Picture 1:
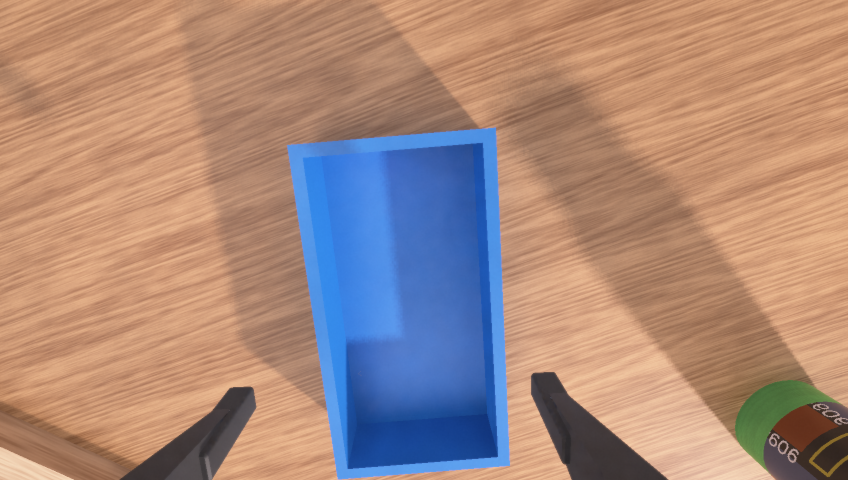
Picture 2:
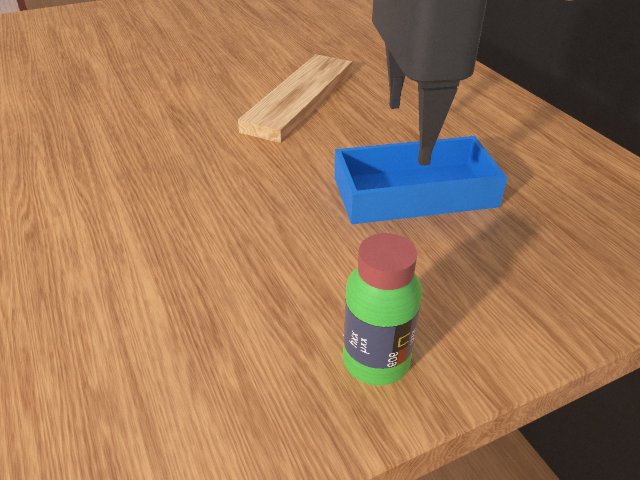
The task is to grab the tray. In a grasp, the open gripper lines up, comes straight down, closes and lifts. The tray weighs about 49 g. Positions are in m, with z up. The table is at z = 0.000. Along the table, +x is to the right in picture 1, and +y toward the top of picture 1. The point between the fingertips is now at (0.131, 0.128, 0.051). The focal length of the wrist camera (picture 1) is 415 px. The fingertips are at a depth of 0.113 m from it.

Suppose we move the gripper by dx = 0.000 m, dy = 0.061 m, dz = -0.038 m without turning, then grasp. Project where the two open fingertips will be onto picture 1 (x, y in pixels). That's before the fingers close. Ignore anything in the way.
(282, 162) and (509, 152)

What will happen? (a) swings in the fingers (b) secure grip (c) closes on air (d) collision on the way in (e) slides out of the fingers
b

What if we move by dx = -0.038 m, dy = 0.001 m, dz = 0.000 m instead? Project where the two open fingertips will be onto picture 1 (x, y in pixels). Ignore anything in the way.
(113, 395) and (390, 382)

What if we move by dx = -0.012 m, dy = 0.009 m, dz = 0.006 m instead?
(196, 380) and (493, 365)
